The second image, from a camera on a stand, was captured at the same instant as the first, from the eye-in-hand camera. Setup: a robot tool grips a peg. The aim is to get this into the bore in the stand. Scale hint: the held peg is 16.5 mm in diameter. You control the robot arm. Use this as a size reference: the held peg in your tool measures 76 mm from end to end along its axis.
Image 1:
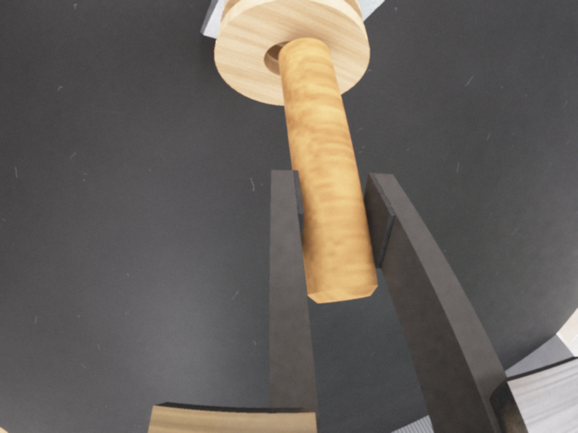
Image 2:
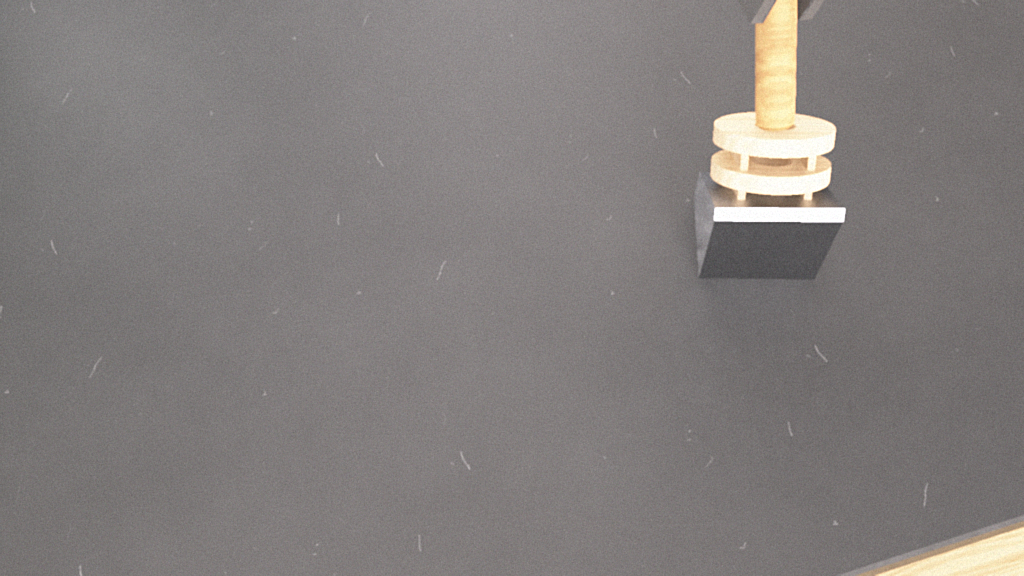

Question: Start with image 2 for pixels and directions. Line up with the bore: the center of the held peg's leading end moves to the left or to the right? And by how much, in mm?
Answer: 0.1 mm right

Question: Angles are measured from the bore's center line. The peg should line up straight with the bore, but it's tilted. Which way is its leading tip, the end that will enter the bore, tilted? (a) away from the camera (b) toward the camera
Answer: a

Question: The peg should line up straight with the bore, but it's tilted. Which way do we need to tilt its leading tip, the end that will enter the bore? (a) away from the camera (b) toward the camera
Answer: b

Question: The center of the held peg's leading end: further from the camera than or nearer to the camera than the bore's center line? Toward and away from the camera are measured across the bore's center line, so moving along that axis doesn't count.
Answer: Nearer

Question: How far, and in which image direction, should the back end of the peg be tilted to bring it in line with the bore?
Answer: 5° to the right
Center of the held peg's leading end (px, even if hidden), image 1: (303, 52)
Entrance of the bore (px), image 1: (290, 60)
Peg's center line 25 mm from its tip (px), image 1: (314, 113)
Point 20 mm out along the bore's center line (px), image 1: (290, 106)
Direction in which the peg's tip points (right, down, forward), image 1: [-0.11, -0.95, 0.30]
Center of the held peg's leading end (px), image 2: (774, 126)
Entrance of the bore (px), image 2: (775, 125)
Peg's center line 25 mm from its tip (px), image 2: (775, 69)
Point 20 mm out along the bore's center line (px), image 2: (779, 79)
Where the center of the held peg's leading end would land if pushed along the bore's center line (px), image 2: (774, 128)
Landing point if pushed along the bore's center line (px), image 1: (303, 50)

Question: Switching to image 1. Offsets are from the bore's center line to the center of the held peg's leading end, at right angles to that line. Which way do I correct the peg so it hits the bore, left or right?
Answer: left

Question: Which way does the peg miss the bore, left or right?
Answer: right
